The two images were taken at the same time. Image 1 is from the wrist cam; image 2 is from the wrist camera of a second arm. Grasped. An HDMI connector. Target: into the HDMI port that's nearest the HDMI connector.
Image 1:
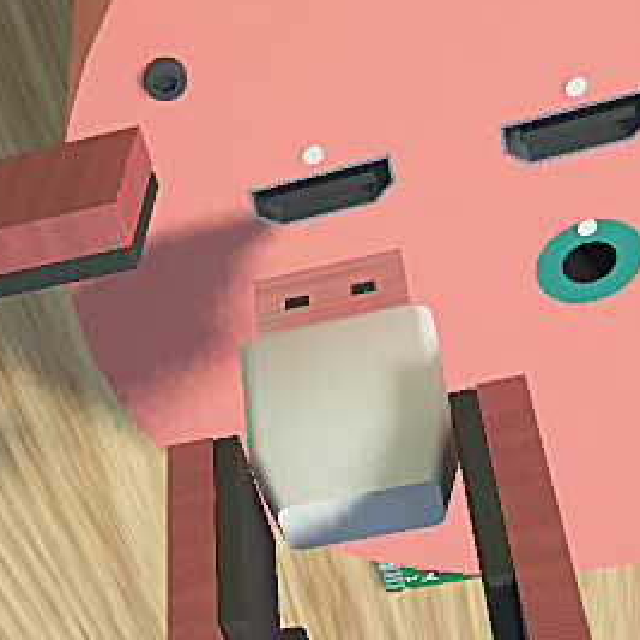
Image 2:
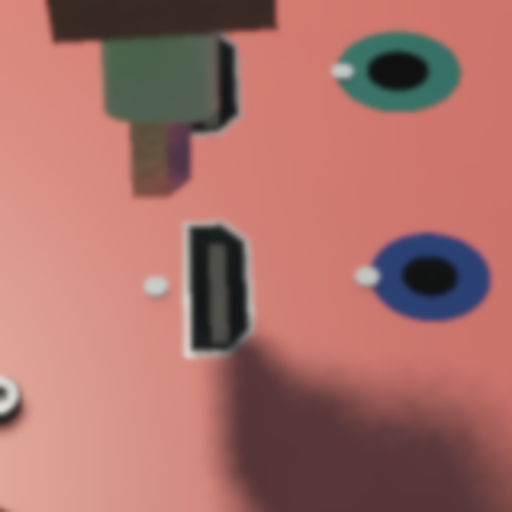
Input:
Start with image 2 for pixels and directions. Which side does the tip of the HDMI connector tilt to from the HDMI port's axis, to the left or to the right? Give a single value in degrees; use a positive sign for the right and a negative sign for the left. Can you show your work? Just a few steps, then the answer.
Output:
Tip at [163, 137]
10 mm back along its center line: [161, 37]
If it were straight, that would be at [154, 38]
The difference has a component of 6.9 px to the right
At about 13.59 px/mm, that's 6.9 / 13.59 = 0.5 mm
Its tail end leans asin(0.5 / 10) = 3° that way, so its tip points to the left
Final answer: -3
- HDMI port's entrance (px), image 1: [323, 194]
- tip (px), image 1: [330, 280]
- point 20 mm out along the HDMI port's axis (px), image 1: [339, 323]
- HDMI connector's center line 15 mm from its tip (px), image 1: [346, 398]
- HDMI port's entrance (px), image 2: [218, 286]
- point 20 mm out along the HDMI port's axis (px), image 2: [207, 112]
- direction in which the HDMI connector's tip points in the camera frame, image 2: [0.04, 0.70, 0.71]
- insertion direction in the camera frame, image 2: [0.09, 0.70, 0.71]
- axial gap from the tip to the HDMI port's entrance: 17.7 mm
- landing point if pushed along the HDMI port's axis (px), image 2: [176, 288]
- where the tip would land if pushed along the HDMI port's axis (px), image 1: [316, 167]
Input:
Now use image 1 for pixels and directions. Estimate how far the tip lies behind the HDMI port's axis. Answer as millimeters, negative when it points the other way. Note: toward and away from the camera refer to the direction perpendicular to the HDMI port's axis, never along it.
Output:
-3.5
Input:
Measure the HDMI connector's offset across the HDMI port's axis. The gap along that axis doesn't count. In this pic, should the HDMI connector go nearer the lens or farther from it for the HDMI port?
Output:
Farther
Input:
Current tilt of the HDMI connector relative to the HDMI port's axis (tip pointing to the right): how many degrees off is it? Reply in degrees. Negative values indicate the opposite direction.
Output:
0
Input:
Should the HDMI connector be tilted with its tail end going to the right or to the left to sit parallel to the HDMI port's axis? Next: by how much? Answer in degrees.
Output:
0 deg
